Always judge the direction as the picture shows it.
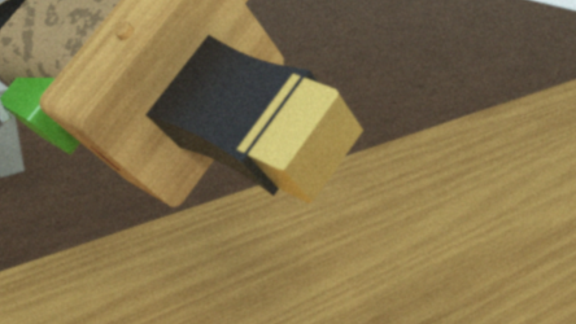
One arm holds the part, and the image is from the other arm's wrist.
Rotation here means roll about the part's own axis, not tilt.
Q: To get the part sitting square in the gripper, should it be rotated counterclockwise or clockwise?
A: clockwise

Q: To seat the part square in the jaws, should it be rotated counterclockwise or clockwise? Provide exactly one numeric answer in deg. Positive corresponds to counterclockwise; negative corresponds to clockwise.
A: -17

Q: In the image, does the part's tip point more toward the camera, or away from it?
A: toward
